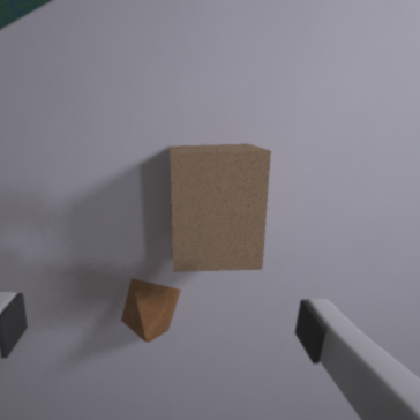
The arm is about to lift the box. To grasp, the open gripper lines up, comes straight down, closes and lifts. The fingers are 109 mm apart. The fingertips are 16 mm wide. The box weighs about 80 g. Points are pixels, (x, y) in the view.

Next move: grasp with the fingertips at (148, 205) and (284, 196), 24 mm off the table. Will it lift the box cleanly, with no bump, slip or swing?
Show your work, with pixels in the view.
Way in: clear.
The fingers overlap it by 31 mm from their tips.
Width at the pads: 66 mm
Once gripped, the pads press on it head-on.
Weight: about 80 g
Center of mass: (213, 204), 1 mm horizontally from the middle of where it's gripped
The pads can hold that.
Answer: Yes
